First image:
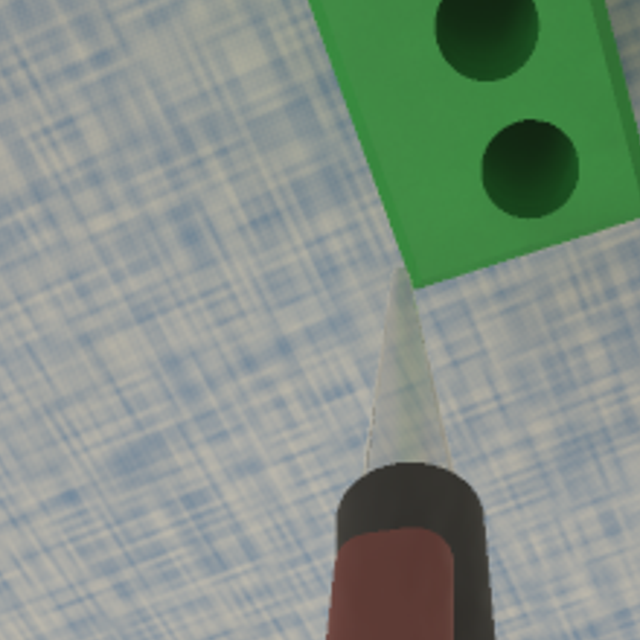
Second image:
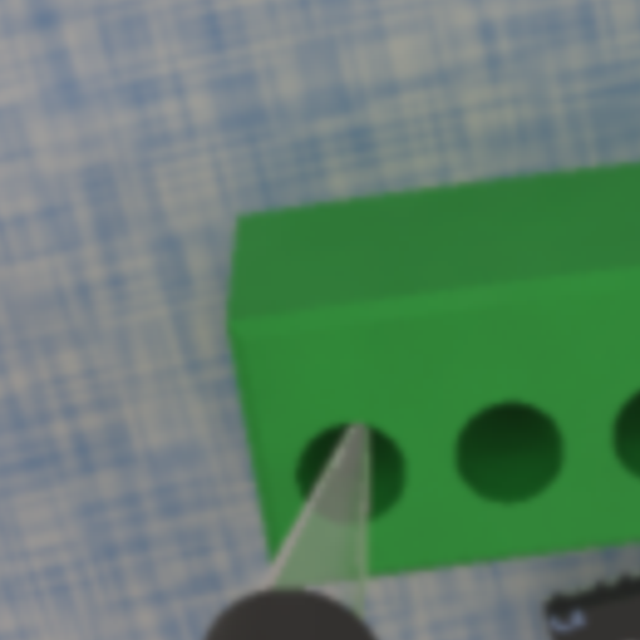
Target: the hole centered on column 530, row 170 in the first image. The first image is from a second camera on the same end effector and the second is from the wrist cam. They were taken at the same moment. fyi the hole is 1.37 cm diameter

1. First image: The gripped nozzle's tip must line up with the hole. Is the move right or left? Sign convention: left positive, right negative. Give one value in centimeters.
-1.8
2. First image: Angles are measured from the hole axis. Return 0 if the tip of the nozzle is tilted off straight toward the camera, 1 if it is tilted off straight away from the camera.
0
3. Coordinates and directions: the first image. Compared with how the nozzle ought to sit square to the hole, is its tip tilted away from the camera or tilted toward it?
Toward it
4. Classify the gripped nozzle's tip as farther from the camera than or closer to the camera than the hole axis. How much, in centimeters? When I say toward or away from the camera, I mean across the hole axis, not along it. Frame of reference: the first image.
farther, 0.2 cm
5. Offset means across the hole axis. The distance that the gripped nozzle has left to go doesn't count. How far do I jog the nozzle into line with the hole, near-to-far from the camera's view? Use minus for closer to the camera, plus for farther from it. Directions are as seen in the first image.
-2 mm
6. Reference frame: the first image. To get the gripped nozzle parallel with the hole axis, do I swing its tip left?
no
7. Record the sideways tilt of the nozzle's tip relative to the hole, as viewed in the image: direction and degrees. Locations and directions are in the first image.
Left, 1.6°
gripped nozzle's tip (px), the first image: (400, 275)
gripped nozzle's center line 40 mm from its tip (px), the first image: (408, 471)
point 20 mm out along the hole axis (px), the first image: (537, 223)
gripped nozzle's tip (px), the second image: (359, 433)
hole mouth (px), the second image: (351, 474)
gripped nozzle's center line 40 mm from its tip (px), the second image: (307, 618)
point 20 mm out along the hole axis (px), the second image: (356, 546)
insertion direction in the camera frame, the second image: [0.03, -0.54, 0.84]
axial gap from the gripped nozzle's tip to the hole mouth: 2.9 cm
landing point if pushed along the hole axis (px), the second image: (351, 338)
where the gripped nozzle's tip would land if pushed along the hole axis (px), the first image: (404, 192)
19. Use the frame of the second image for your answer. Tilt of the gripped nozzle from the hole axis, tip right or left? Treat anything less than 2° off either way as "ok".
right
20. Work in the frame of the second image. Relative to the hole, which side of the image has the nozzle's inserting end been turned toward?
Right
